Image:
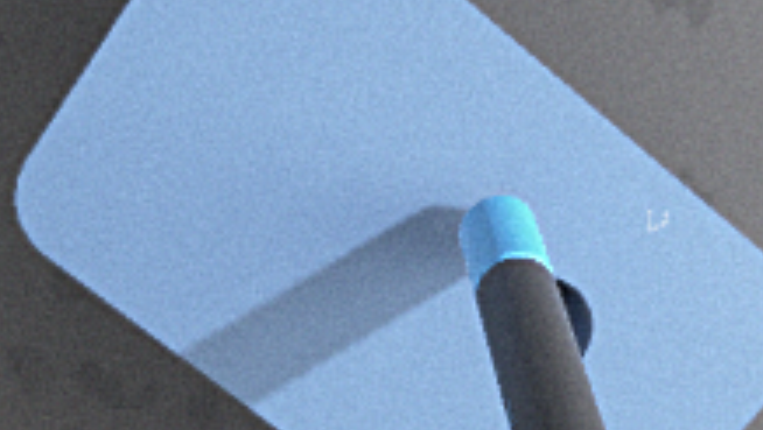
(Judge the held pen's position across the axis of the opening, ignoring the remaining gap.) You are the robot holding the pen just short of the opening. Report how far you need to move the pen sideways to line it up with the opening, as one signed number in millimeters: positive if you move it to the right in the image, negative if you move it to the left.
+5.8 mm
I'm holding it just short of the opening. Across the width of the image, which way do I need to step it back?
To the right.
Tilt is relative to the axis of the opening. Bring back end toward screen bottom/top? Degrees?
Toward screen top, 20°
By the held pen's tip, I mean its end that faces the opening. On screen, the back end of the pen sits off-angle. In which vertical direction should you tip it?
Up
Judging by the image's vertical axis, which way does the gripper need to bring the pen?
Down
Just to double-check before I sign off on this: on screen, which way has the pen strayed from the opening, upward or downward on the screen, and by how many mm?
Upward, 11.6 mm
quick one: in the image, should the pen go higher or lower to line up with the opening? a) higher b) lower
b
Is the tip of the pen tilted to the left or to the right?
The tip is tilted to the left.
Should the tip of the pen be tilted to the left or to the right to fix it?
The tip should be tilted to the right.
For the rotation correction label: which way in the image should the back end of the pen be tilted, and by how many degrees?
Left, 5°
